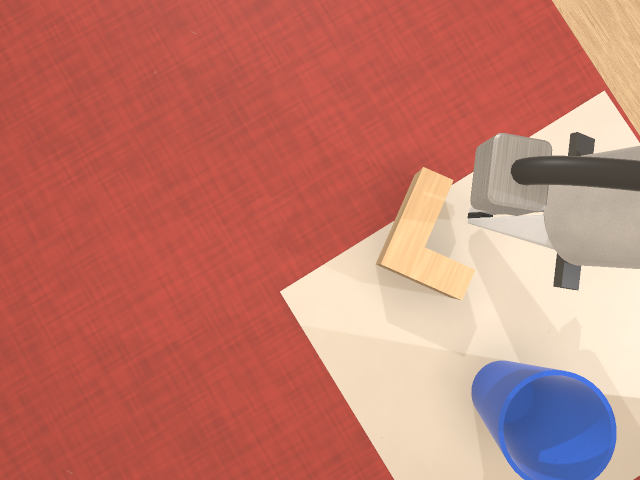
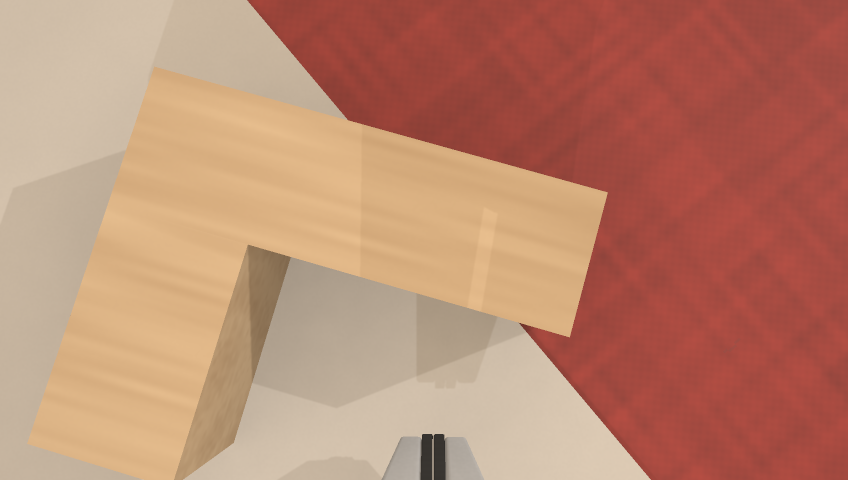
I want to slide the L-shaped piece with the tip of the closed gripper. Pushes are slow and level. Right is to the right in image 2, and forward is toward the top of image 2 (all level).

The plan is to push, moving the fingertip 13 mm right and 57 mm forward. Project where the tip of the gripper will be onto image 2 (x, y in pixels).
[494, 194]

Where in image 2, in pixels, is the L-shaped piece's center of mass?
[303, 253]

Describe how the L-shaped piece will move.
It slides, and turns counterclockwise by about 30° (seen from above).

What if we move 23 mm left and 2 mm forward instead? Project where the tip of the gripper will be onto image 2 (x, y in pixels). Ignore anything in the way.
[323, 452]
